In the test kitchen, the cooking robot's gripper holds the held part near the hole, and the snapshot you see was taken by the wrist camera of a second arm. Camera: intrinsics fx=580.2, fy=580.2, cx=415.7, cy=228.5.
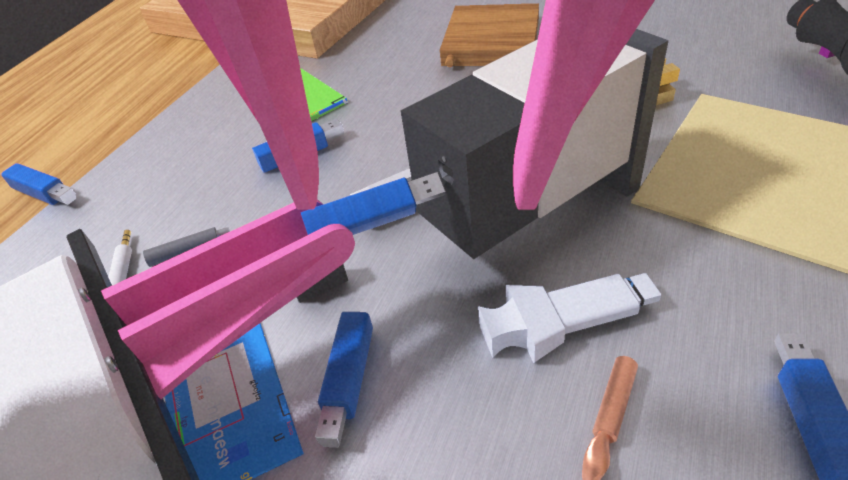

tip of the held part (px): (441, 184)
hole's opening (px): (446, 173)
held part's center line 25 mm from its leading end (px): (377, 206)
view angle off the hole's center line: 64 deg
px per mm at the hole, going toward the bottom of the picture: 2.7
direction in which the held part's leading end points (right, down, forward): [0.94, -0.33, 0.12]
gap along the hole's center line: 3.0 mm
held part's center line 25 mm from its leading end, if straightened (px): (386, 216)
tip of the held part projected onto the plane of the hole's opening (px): (447, 181)
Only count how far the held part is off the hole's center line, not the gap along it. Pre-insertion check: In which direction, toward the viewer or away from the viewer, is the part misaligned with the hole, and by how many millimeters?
Away from the viewer, 2.5 mm
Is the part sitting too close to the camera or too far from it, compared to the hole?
Too far
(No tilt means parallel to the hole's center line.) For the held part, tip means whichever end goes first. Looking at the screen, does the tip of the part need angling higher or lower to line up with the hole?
Higher
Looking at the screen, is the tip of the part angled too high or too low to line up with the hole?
Too low
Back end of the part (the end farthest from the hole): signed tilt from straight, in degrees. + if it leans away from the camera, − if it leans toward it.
15°
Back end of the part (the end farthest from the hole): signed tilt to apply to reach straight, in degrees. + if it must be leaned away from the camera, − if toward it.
-15°
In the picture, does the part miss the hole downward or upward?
It misses downward in the picture.
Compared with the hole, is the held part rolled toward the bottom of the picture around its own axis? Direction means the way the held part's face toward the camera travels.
yes
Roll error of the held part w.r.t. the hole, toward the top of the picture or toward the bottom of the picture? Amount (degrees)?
32 deg down
